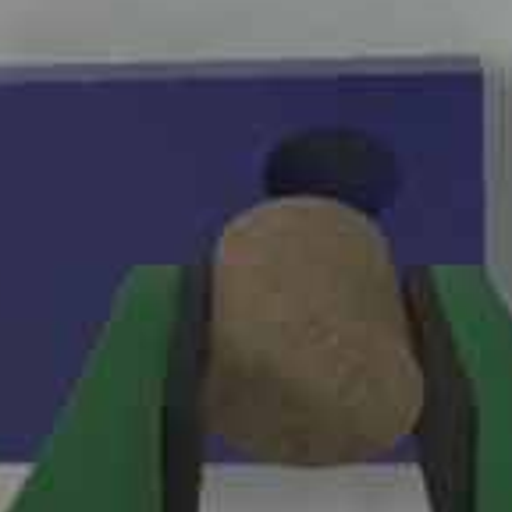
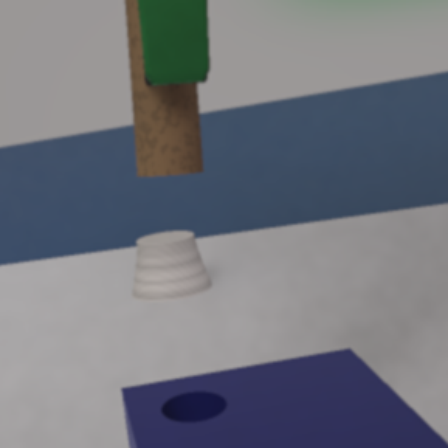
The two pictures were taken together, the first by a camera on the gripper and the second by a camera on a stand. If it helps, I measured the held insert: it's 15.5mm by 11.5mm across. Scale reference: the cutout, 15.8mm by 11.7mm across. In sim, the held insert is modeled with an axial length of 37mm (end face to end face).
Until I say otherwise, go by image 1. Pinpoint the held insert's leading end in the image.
x=301, y=258
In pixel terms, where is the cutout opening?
x=332, y=177
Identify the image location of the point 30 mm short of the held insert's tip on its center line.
x=310, y=362
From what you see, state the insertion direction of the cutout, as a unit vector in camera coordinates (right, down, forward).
[0.10, -0.16, 0.98]
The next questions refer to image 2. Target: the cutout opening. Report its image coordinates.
x=194, y=406
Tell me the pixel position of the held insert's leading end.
x=170, y=174
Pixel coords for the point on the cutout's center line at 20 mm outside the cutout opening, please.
x=179, y=297
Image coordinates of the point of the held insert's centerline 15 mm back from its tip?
x=164, y=87
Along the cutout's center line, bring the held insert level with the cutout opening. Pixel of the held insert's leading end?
x=201, y=405
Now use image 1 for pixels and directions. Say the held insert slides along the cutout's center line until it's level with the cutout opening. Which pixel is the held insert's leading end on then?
x=332, y=189
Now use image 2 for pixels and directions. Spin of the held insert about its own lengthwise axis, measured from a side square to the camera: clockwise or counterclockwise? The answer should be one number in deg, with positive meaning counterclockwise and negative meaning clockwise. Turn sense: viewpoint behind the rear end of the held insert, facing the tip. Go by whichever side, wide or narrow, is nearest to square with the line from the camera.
4
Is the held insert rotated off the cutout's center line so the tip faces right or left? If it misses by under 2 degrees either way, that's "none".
Left
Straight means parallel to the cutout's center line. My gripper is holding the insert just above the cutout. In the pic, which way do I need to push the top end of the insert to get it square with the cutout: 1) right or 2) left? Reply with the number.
2
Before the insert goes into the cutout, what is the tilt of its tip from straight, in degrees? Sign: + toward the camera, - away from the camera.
+6°
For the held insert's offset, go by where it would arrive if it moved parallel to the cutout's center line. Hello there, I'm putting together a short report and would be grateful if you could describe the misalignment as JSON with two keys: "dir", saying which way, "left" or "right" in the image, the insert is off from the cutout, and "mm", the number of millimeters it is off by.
{"dir": "right", "mm": 1.3}
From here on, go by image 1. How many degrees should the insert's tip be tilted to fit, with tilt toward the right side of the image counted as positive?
6°
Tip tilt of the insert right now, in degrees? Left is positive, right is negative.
+6°
